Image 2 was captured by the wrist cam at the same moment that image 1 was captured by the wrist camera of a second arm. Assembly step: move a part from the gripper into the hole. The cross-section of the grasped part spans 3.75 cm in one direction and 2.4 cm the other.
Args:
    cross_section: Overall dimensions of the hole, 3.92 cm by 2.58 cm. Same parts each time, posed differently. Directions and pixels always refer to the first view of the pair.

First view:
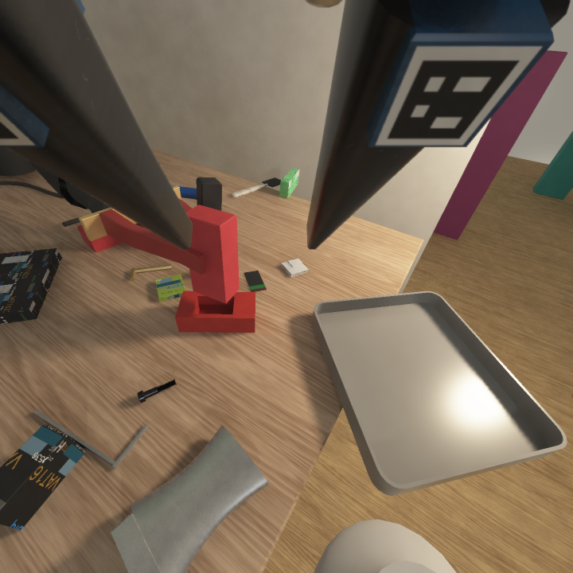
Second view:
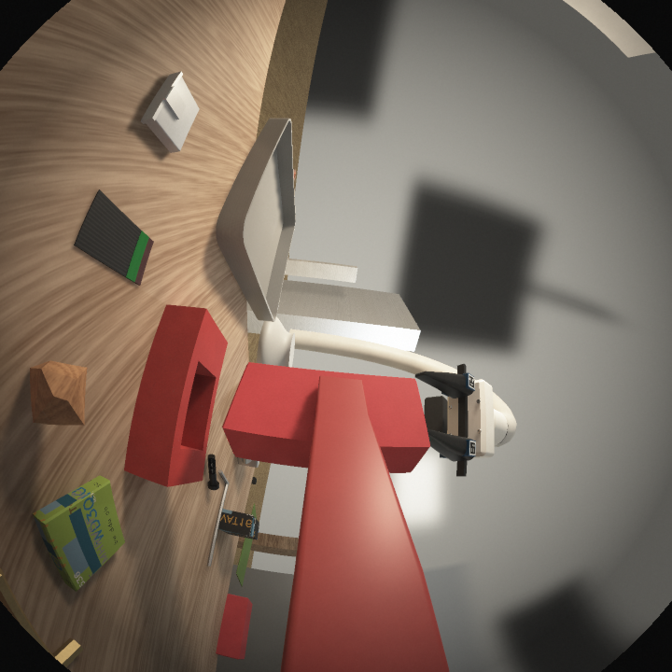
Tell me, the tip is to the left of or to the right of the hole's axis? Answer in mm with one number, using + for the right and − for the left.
3.6
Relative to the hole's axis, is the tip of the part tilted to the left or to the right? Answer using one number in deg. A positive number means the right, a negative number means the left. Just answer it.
0
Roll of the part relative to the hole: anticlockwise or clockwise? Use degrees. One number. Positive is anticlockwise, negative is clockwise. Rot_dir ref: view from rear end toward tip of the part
-28
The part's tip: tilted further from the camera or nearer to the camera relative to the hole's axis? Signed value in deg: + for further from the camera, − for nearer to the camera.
-2
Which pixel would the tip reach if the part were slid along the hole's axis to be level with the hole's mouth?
[218, 304]
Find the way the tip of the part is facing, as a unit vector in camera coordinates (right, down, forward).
[-0.07, 0.76, 0.65]
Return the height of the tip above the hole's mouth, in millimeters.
19.6

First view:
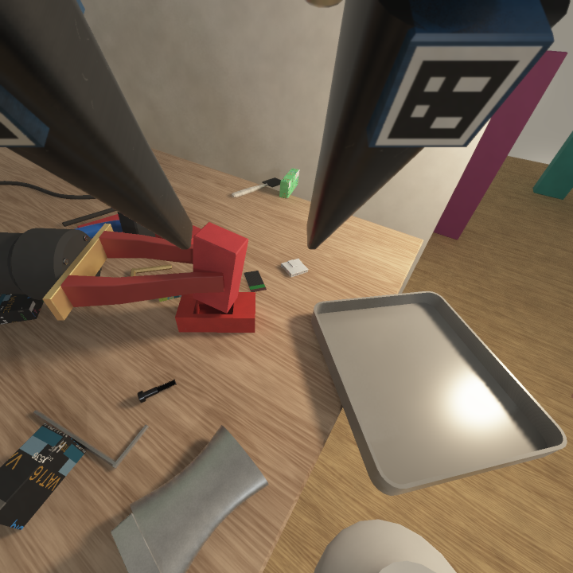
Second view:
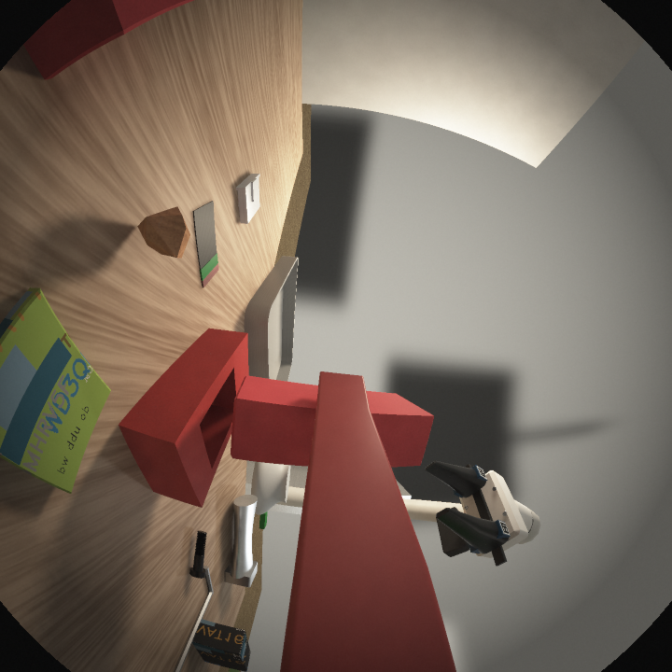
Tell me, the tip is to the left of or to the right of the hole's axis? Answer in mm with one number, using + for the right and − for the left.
2.0
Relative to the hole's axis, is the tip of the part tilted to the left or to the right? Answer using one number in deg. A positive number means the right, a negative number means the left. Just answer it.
-7
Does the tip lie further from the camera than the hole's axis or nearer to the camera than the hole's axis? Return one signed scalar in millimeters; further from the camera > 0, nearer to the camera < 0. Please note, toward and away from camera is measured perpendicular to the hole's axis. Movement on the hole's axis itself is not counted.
2.4
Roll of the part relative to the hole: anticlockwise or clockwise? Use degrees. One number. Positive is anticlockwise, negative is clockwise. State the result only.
-22
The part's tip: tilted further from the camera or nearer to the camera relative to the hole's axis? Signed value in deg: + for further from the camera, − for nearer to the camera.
9
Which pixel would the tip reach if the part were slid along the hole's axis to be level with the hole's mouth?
[216, 302]
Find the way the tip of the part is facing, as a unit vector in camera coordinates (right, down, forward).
[-0.23, 0.64, 0.73]
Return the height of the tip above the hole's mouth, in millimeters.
6.8

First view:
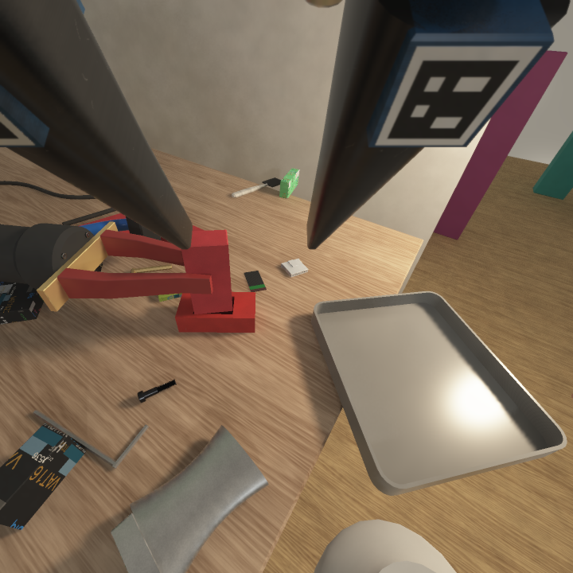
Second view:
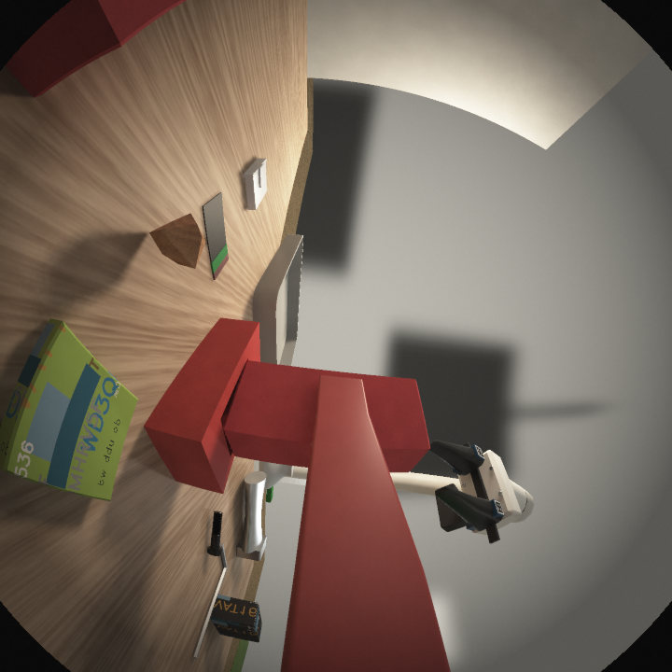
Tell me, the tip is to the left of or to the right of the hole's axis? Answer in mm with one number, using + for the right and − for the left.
-0.8
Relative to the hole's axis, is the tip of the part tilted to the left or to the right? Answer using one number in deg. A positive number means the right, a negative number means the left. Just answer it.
0
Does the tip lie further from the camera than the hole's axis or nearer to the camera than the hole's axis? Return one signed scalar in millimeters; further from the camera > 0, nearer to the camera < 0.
-0.2
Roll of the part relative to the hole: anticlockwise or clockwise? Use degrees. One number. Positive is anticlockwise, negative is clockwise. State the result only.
8
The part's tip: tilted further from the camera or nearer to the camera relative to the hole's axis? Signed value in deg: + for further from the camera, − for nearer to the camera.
0
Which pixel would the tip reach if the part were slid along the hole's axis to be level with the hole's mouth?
[213, 305]
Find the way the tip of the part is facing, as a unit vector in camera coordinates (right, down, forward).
[-0.07, 0.74, 0.67]
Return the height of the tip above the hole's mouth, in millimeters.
0.3

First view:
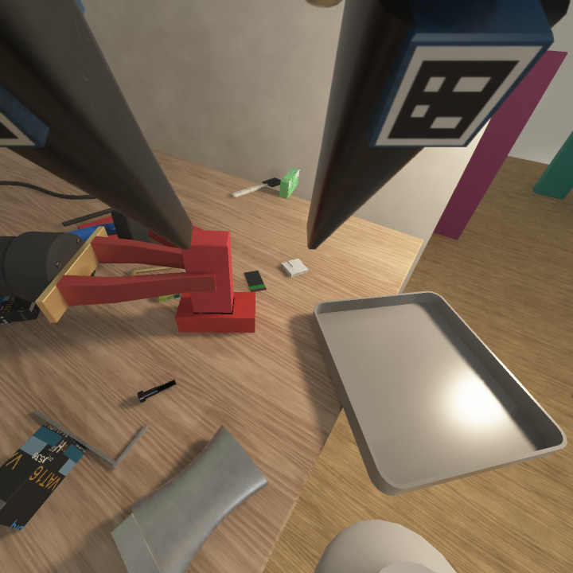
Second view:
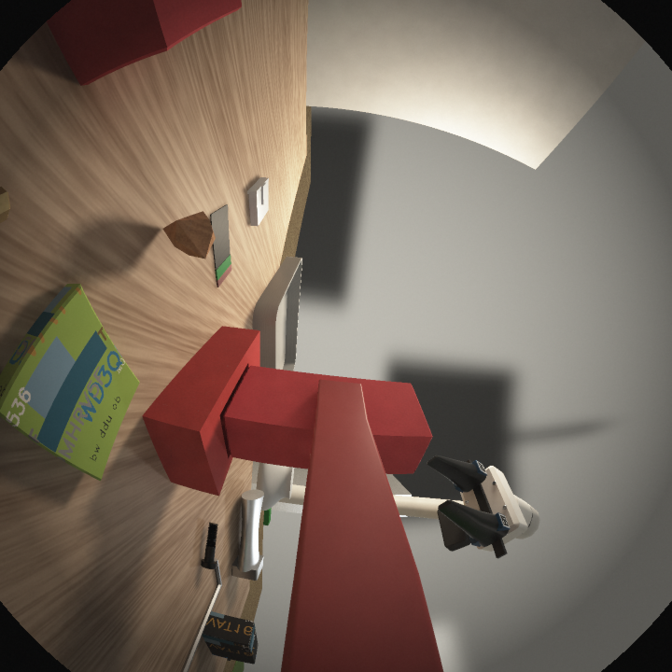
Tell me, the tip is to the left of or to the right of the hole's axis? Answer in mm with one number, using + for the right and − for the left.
0.0
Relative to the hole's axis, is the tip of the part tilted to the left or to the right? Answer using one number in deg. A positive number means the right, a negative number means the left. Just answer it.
0
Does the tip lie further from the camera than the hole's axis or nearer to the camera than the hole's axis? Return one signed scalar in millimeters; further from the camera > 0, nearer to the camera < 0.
0.0
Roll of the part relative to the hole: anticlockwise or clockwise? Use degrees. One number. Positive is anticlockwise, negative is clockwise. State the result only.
0
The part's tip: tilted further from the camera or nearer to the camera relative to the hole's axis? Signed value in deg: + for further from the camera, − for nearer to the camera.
0
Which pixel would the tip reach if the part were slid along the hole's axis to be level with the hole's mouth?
[214, 304]
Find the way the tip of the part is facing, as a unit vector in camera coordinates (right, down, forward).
[-0.07, 0.74, 0.67]
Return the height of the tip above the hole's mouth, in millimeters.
0.5

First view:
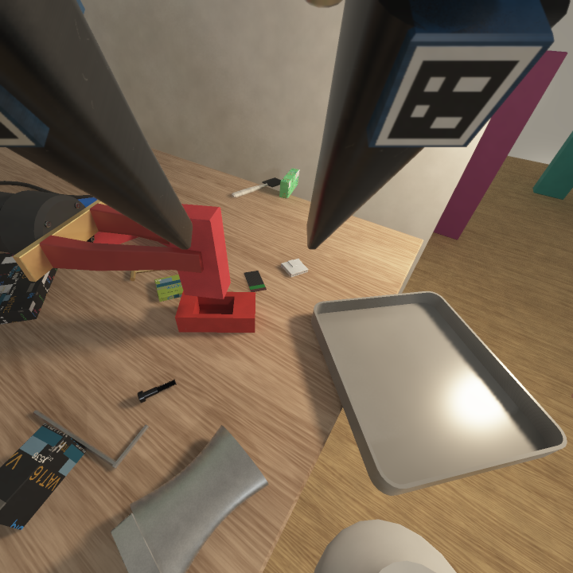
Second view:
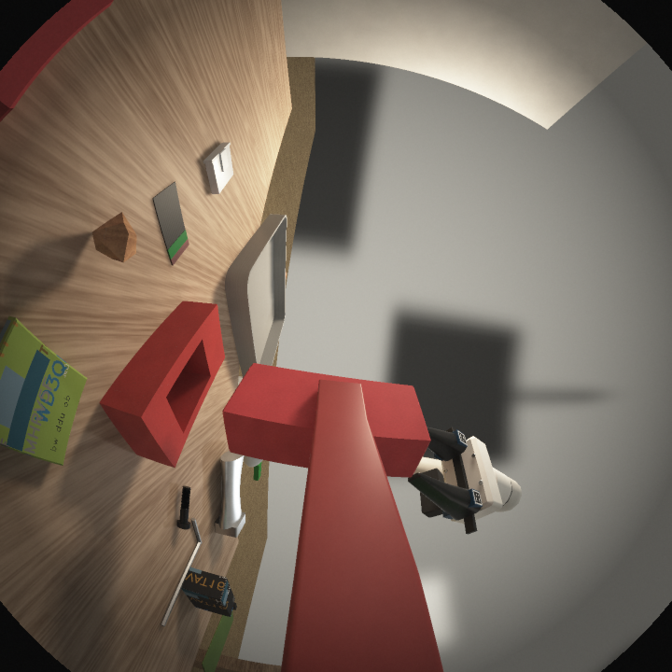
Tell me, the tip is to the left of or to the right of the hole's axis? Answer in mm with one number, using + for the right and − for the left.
-4.0
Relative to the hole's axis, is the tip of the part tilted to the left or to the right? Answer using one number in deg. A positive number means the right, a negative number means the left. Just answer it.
3
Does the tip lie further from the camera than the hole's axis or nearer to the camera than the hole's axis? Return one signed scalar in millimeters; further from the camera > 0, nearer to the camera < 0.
-3.3
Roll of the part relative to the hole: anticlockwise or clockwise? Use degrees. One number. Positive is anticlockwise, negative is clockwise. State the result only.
-11
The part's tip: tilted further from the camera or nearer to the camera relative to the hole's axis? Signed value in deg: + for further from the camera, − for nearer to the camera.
-1
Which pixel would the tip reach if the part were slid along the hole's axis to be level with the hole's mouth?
[210, 307]
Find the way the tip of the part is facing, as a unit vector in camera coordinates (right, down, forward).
[-0.02, 0.74, 0.67]
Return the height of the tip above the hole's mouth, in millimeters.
25.3
